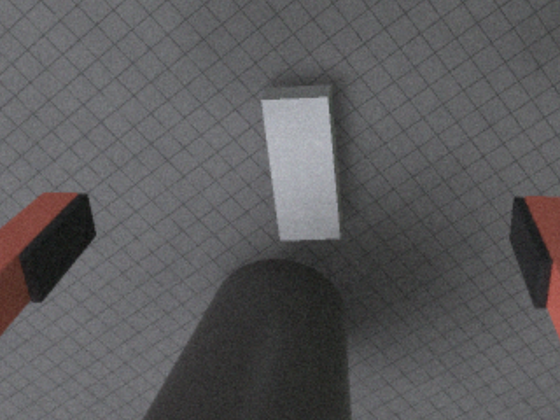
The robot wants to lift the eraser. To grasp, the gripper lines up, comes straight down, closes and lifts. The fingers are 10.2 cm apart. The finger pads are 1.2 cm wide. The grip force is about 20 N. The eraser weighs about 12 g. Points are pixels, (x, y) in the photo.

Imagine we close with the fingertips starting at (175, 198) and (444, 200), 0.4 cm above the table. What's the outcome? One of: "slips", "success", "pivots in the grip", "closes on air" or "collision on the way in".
success
